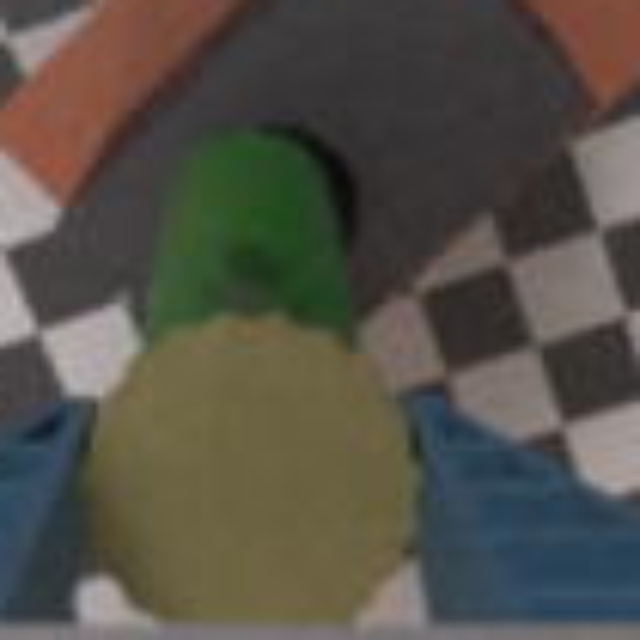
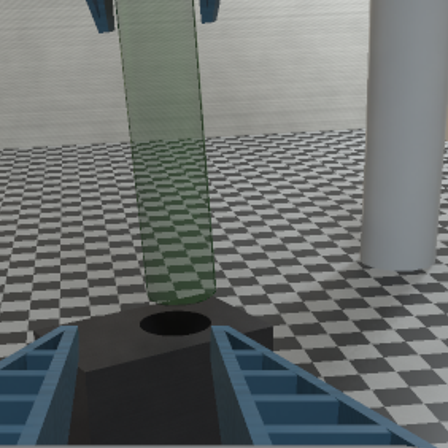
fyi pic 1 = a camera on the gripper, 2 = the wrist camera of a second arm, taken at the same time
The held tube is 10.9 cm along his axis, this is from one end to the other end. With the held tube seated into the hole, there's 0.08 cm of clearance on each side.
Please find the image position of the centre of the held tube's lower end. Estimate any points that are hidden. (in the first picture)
(249, 211)
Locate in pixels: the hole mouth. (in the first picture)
(276, 209)
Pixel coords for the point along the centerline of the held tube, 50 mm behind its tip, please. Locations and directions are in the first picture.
(249, 308)
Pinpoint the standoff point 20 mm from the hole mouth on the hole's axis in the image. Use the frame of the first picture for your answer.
(271, 246)
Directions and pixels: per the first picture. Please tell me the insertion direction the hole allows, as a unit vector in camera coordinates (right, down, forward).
[0.06, -0.40, 0.92]
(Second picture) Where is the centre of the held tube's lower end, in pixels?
(181, 294)
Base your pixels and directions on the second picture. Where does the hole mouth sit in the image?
(175, 323)
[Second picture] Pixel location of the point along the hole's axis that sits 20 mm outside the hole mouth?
(173, 270)
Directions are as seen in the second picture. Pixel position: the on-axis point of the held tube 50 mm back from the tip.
(168, 154)
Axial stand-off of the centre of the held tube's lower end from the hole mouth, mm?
12 mm
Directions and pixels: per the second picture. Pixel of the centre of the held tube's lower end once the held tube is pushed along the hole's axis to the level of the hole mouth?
(182, 326)
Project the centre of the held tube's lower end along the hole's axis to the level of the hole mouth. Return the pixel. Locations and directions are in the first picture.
(254, 191)
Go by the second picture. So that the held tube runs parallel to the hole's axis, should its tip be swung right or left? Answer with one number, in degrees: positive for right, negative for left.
-4
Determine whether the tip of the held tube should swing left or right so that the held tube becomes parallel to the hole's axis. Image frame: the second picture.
Left
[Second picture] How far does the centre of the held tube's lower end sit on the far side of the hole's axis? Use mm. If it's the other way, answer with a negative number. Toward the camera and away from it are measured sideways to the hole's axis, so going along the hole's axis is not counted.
-4
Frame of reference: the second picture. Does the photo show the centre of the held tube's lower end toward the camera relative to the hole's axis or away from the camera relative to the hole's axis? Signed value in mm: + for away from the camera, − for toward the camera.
-4
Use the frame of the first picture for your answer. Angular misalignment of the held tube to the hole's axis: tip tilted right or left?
Left
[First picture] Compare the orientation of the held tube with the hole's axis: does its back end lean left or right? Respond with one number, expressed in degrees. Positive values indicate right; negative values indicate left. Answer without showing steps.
+3
